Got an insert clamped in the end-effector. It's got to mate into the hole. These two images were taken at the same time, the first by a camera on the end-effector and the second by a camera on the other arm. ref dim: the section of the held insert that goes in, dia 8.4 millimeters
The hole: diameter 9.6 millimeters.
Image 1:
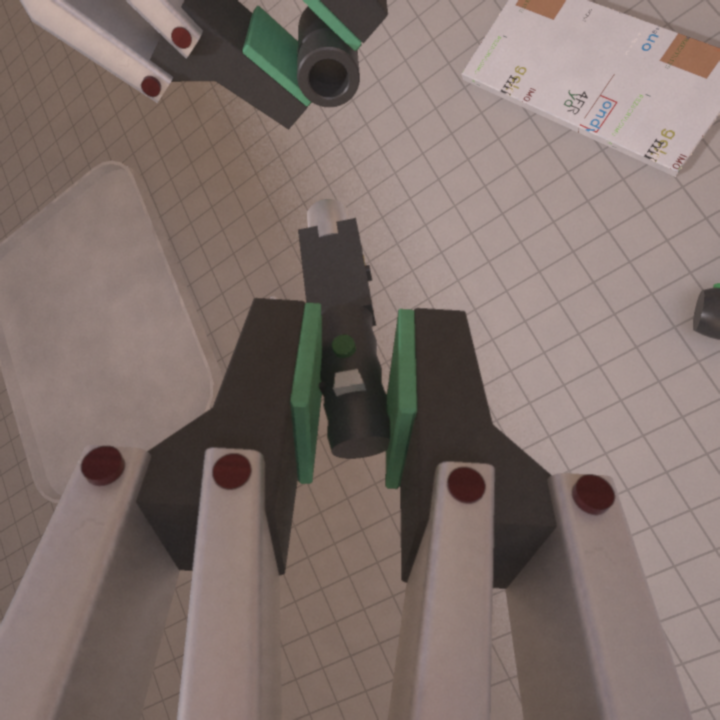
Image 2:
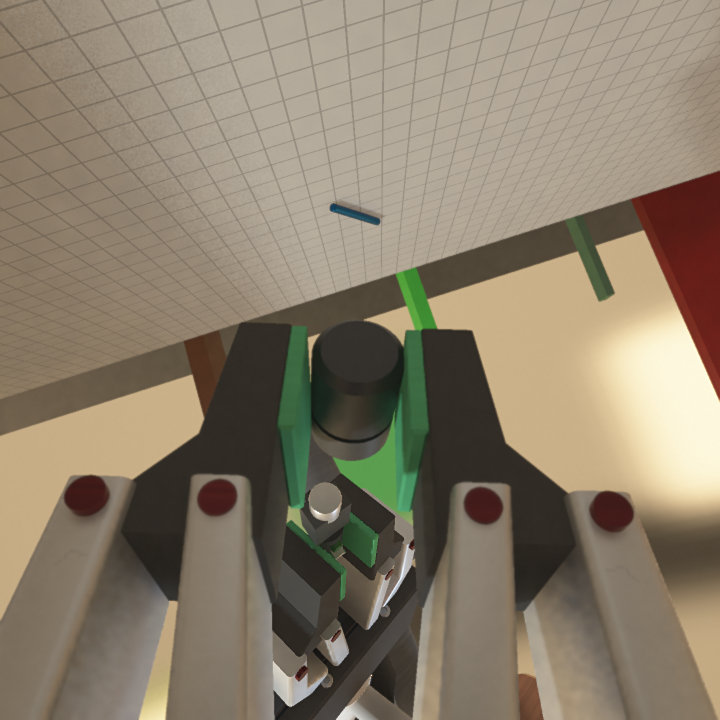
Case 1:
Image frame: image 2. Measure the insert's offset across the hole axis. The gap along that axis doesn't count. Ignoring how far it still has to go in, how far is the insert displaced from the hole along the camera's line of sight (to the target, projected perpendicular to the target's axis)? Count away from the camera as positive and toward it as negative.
+1.7 mm
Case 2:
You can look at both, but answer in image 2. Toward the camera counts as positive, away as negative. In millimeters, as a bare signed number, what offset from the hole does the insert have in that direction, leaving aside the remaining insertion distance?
-1.7
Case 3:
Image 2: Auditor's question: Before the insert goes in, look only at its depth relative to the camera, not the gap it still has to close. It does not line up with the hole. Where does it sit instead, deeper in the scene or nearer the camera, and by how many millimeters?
Deeper in the scene, 1.7 mm
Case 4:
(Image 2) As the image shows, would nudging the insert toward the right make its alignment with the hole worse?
No
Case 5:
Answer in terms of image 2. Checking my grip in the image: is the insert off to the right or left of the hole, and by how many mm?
Left, 4.0 mm
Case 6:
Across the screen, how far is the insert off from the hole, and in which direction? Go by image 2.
4.0 mm to the left
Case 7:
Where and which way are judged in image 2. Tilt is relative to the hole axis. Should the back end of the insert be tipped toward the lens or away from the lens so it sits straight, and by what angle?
Toward the lens, 6°
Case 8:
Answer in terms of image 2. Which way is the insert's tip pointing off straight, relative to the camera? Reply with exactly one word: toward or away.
toward
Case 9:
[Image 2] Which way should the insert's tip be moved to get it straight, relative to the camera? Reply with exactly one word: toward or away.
away
